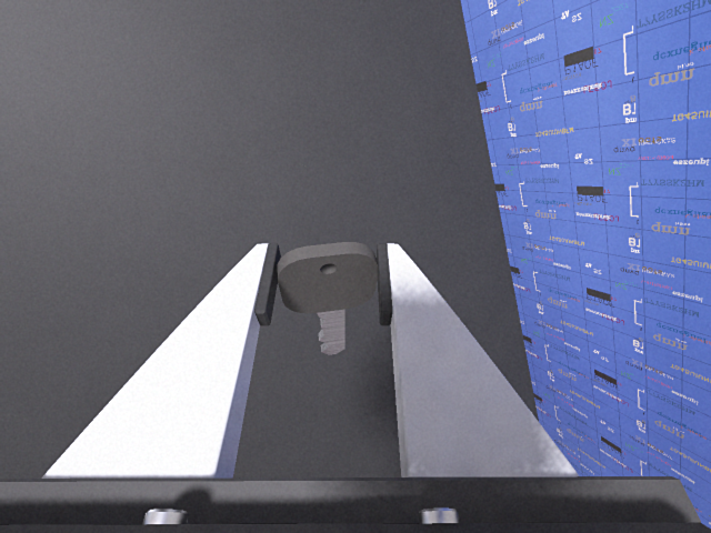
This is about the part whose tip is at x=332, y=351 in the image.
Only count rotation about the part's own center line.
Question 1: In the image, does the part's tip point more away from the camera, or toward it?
Away

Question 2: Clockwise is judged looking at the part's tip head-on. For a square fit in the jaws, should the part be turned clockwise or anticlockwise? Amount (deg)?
9° anticlockwise
